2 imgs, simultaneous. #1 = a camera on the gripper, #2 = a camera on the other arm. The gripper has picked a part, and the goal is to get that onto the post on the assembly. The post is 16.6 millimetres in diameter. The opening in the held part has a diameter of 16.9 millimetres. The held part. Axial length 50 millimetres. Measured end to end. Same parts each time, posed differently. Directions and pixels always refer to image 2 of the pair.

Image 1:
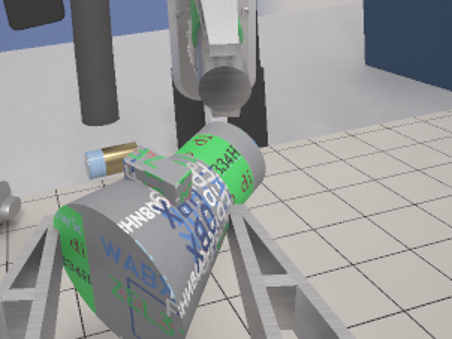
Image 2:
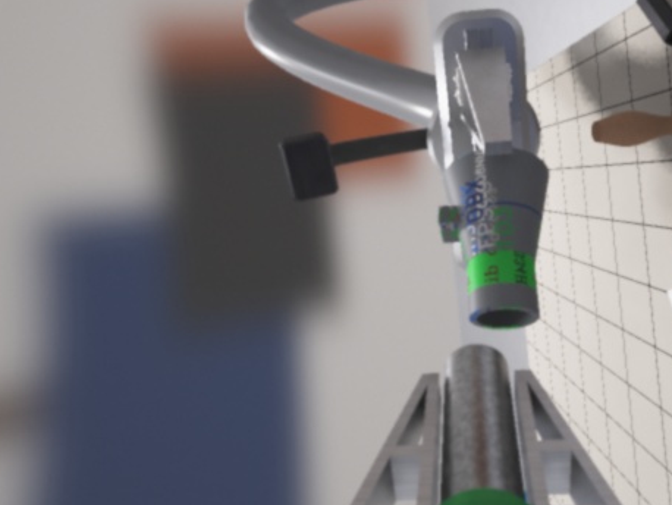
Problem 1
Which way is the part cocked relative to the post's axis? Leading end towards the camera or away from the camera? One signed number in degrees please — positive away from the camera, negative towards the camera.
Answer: 35
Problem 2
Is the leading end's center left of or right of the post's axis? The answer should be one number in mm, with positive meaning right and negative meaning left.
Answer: 9
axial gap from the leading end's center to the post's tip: 21 mm

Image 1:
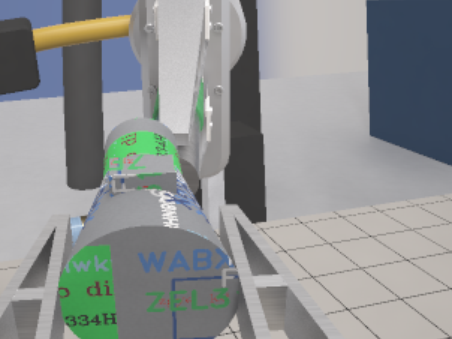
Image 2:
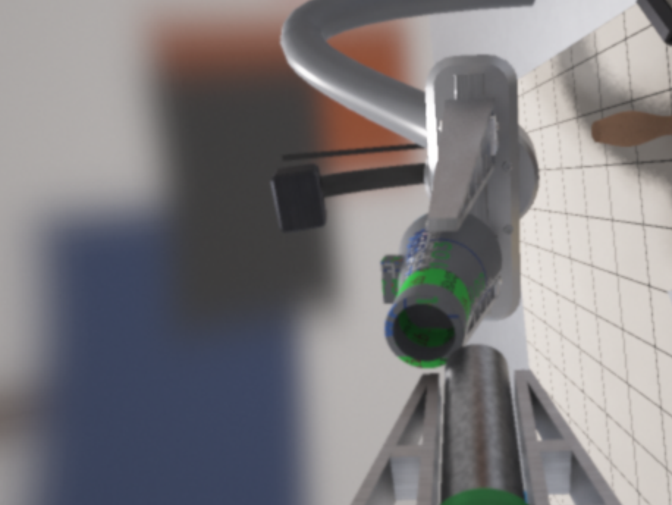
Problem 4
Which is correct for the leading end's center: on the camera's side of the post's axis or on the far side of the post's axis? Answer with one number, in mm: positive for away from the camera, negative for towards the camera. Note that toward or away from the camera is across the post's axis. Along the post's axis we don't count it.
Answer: -8
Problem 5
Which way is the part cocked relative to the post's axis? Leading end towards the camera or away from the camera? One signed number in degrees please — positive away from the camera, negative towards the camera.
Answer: -8
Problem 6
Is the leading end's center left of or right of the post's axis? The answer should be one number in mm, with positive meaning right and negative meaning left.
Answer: -14
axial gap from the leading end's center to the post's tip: 4 mm

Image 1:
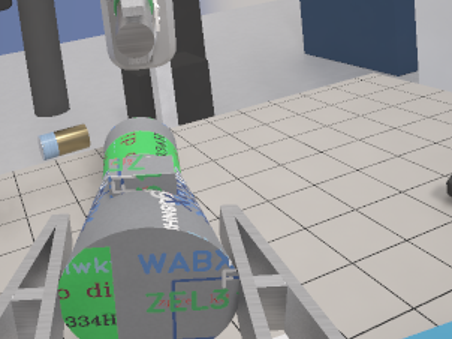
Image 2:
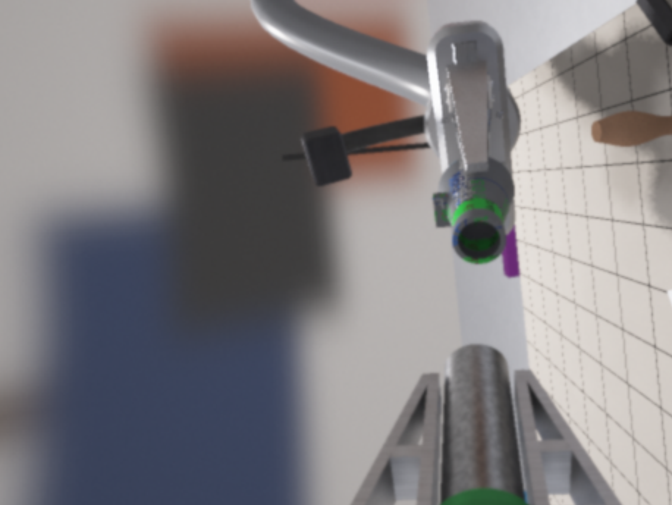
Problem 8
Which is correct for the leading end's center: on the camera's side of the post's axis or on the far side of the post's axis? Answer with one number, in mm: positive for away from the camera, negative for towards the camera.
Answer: 0
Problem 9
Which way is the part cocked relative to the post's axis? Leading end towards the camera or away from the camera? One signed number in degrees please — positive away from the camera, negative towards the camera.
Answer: 0
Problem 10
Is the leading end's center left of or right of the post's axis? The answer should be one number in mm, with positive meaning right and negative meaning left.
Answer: 3
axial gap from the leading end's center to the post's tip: 70 mm
